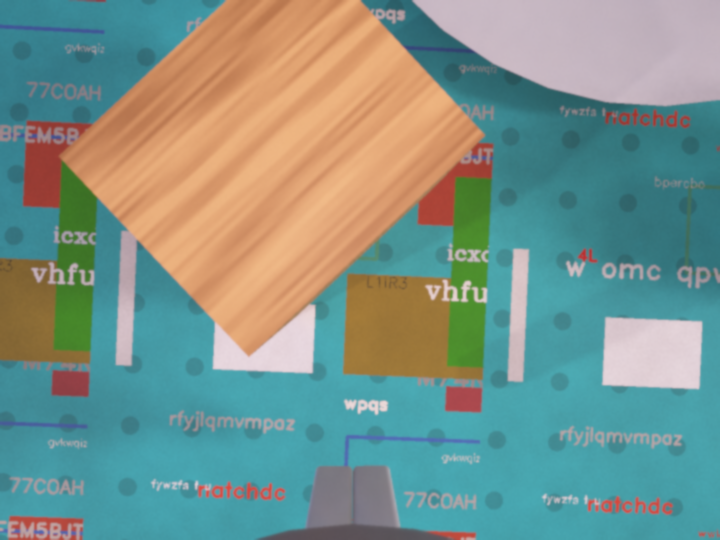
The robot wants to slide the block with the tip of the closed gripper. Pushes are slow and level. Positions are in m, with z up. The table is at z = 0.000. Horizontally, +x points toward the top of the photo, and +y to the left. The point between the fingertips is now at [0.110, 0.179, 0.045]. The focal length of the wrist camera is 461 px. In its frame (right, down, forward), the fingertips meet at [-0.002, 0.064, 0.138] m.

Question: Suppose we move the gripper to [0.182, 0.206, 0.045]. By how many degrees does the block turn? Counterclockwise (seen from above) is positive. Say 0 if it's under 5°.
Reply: -21

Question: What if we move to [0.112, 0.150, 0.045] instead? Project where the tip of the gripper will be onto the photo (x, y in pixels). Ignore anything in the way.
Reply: [450, 475]

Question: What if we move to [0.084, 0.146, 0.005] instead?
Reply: [437, 503]

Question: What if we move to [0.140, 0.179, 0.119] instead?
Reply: [352, 513]
